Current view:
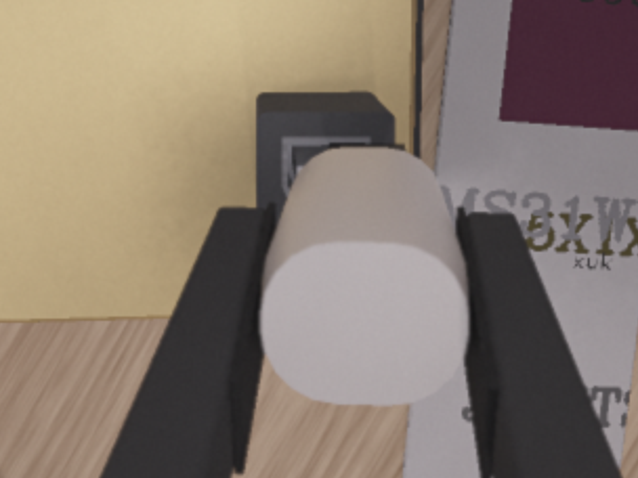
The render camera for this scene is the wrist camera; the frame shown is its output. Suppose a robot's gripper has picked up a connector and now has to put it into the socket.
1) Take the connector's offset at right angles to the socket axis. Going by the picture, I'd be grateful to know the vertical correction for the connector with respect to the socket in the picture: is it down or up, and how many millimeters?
Down, 0.8 mm
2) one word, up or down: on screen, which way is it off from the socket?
up
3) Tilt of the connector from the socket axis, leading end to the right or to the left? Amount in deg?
Right, 8°
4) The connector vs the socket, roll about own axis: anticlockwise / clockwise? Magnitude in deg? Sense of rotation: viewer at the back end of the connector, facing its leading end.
0°
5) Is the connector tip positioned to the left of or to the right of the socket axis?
Right
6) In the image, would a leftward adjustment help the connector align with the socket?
Yes
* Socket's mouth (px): [326, 177]
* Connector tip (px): [366, 176]
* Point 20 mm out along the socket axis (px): [346, 232]
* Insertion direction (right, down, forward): [-0.10, -0.09, 0.99]
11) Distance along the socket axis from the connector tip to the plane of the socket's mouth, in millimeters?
Hard to tell when looking along the axis: probably 0 to 5 mm. A side view would settle it.
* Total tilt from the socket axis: 8°
